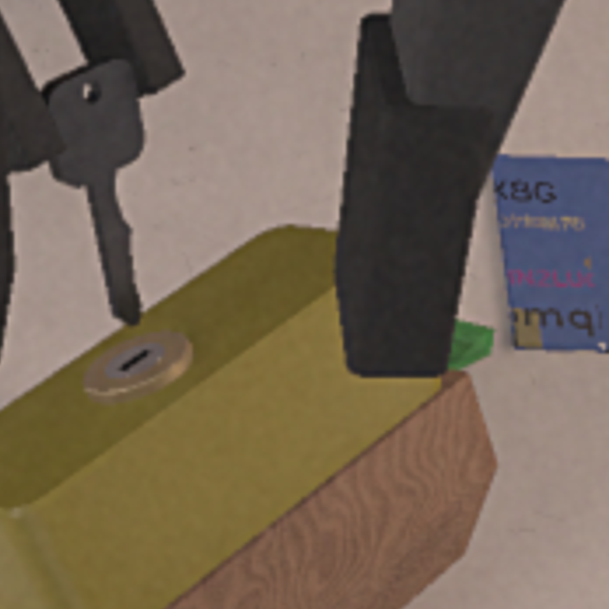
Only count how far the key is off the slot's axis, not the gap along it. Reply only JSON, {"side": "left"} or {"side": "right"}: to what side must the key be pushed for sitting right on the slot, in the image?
{"side": "left"}

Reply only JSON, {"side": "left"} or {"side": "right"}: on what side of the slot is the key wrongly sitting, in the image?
{"side": "right"}

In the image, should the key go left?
Yes

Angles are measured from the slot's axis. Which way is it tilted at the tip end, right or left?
left

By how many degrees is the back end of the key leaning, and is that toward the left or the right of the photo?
11°, toward the right.

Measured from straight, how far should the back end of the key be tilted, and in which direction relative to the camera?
7°, away from the camera

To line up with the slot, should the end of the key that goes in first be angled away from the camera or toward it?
toward

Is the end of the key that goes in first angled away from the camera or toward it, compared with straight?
away
